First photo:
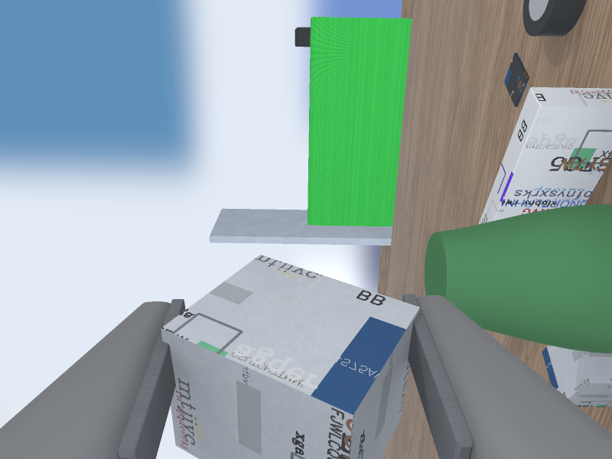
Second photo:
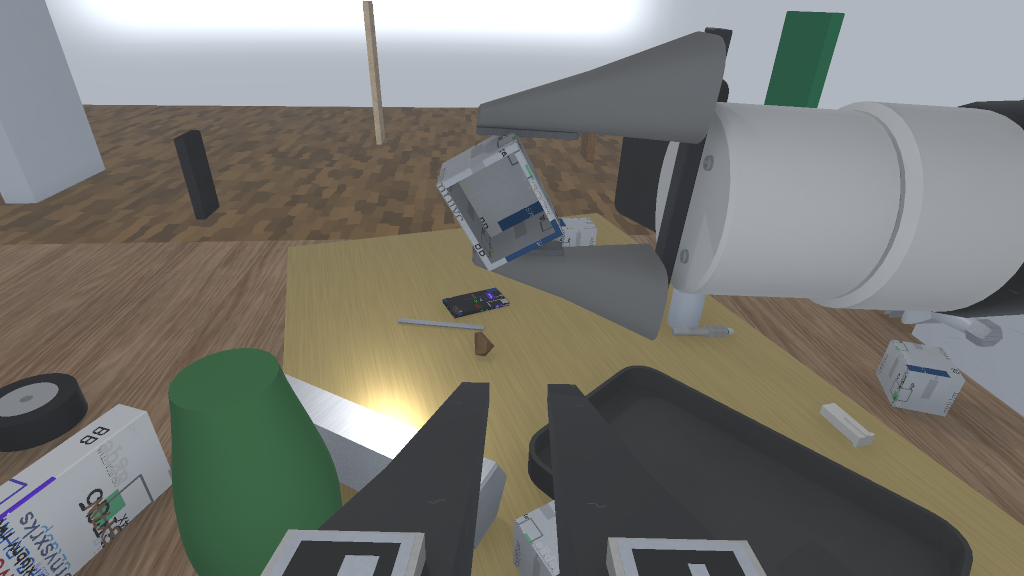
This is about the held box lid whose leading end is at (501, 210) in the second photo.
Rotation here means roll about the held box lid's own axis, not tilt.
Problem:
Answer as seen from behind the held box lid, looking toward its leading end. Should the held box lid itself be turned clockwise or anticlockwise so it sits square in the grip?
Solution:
anticlockwise
